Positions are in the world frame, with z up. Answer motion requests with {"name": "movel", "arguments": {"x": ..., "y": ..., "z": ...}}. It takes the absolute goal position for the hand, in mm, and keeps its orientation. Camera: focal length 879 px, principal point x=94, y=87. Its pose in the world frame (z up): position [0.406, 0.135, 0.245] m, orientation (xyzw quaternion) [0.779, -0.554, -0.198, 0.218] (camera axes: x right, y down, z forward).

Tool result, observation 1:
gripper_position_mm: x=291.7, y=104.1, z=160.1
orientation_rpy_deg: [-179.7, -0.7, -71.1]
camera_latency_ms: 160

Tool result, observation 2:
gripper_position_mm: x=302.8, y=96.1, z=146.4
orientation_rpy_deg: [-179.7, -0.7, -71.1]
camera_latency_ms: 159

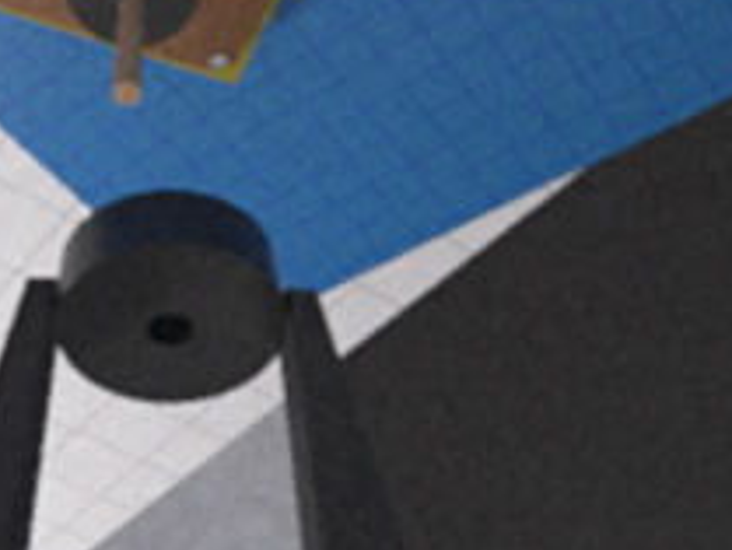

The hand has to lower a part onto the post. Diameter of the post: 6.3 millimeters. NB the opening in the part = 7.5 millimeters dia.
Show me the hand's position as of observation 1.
x=291.7, y=104.1, z=160.1
